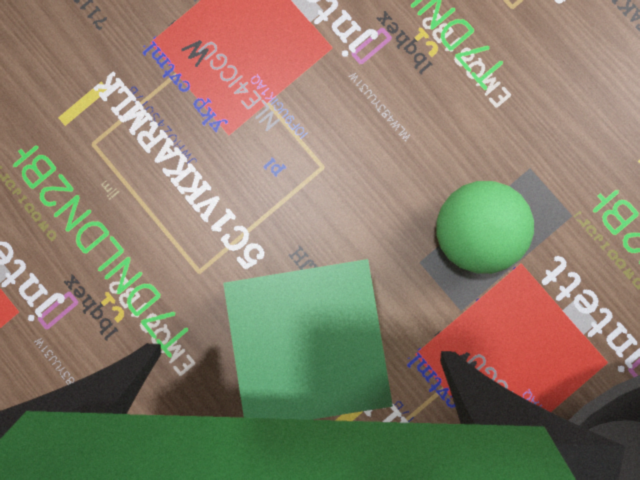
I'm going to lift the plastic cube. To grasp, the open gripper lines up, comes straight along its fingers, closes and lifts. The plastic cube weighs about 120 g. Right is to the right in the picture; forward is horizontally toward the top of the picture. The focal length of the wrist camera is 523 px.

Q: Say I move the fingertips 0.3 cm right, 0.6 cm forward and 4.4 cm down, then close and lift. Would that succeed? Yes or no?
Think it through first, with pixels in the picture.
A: Open fingertips: [202, 316] and [424, 322]
Their height above the table: 1.6 cm
Way in: clear.
The fingers overlap it by 3.7 cm from their tips.
Width at the pads: 5.4 cm
Once gripped, the pads press on it about 10° from head-on.
Weight: about 120 g
Center of mass: [310, 334]
The pads can hold that.
Answer: Yes

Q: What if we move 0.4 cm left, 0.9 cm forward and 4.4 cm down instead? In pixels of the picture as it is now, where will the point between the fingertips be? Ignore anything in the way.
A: [296, 311]

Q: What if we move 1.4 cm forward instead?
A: [299, 308]

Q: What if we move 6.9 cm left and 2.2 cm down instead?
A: [116, 341]

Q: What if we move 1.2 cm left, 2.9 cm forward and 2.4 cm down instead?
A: [270, 263]
